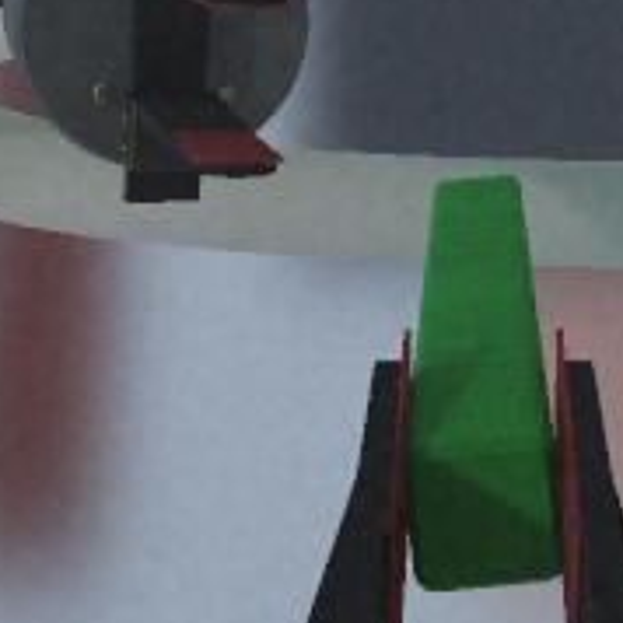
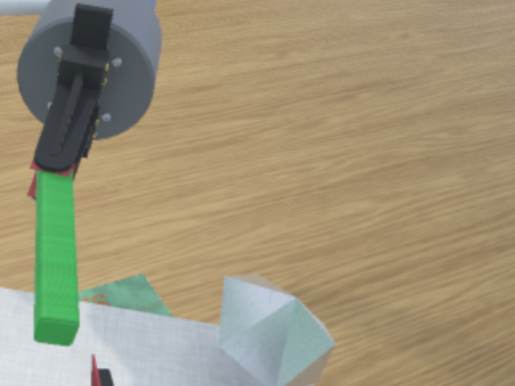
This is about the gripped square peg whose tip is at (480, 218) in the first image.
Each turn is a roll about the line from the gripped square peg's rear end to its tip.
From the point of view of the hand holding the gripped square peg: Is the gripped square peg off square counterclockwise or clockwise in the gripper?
Counterclockwise
